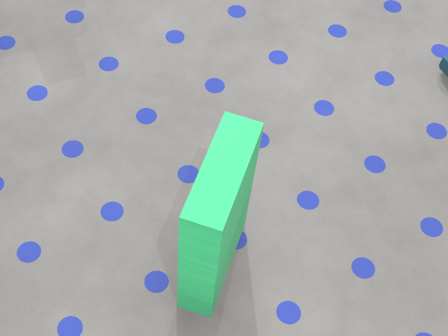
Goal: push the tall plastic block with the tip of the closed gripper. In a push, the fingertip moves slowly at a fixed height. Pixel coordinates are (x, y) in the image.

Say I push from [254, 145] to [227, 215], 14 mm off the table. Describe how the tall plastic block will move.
It slides along with almost no turn.
